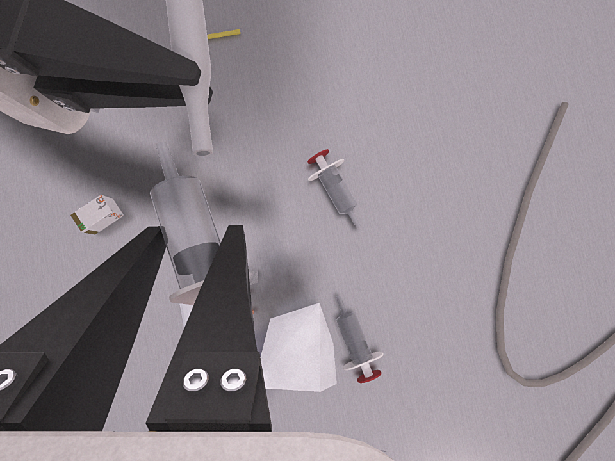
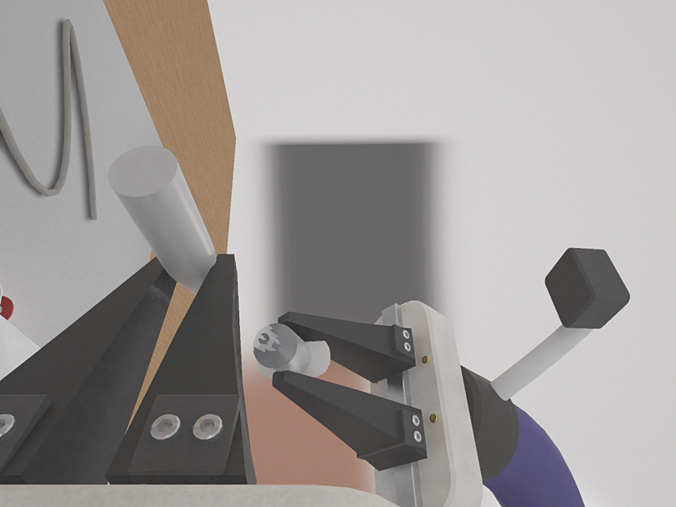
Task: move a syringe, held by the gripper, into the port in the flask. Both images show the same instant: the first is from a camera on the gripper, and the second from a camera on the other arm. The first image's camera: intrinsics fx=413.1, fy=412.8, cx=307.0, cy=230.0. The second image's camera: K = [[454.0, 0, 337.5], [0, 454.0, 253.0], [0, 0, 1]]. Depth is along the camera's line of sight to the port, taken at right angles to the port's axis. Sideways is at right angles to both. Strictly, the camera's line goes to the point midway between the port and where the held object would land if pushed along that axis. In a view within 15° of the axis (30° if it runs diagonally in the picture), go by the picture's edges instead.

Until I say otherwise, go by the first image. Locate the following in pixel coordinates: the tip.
[161, 144]
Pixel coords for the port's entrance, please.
[203, 153]
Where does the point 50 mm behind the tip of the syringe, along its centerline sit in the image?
[198, 258]
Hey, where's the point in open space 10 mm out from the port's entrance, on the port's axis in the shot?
[205, 174]
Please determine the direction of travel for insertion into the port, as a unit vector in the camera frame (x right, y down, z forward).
[-0.15, -0.98, 0.13]
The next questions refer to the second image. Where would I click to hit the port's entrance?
[218, 311]
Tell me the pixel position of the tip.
[263, 338]
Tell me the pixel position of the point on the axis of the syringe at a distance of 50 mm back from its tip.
[288, 353]
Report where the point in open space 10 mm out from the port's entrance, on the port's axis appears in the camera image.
[223, 321]
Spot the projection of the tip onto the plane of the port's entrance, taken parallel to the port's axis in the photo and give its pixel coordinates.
[263, 338]
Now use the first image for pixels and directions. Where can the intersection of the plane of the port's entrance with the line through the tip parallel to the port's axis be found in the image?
[161, 142]
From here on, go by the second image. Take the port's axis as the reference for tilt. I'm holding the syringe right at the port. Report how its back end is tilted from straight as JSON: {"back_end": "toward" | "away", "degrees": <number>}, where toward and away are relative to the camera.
{"back_end": "away", "degrees": 9}
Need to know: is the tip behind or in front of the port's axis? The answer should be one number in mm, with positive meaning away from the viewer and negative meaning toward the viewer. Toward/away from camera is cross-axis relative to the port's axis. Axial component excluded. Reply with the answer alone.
-19.3
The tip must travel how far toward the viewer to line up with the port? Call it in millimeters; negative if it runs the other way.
-19.3
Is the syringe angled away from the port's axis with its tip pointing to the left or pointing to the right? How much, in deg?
left, 10 degrees
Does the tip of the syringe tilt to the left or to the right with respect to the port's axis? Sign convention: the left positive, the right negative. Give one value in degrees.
+10
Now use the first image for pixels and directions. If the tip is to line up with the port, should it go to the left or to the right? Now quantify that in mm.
right, 16.6 mm
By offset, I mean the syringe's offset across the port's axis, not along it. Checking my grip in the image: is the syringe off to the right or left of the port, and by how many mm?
Left, 16.6 mm
